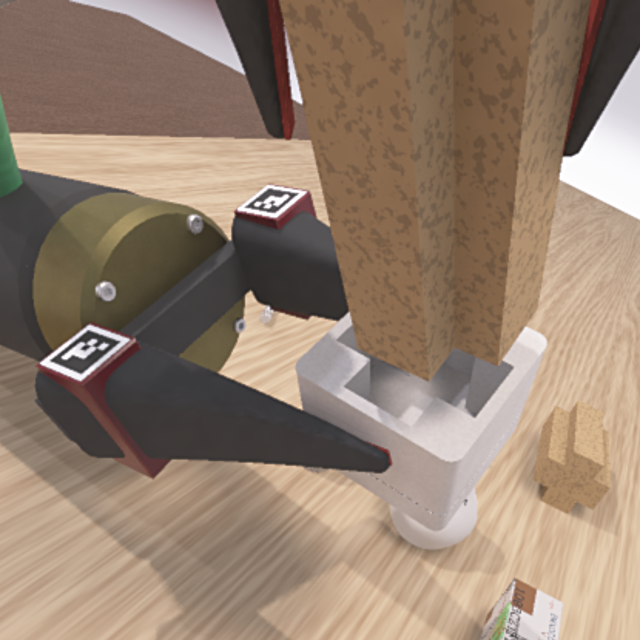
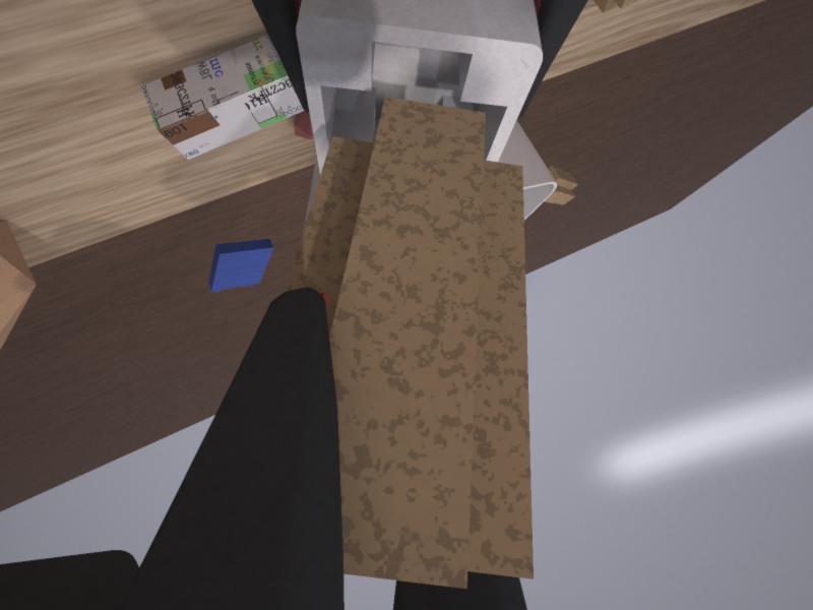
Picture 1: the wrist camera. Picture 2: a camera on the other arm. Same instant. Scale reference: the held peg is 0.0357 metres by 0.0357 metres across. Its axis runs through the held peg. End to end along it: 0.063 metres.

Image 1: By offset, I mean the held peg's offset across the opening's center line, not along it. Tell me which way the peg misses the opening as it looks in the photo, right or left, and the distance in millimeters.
Right, 2.0 millimeters
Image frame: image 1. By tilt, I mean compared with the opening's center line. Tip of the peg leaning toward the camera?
No
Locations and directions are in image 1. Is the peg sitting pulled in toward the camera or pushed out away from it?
Pushed out away from the camera, 2.0 mm.
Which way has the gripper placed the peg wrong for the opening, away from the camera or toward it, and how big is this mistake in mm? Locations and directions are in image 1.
Away from the camera, 2.0 mm.
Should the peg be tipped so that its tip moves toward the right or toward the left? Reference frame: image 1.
Its tip should move toward the left.
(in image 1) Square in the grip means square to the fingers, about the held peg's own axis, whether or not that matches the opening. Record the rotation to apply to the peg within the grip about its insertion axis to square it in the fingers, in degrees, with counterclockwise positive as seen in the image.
+31°
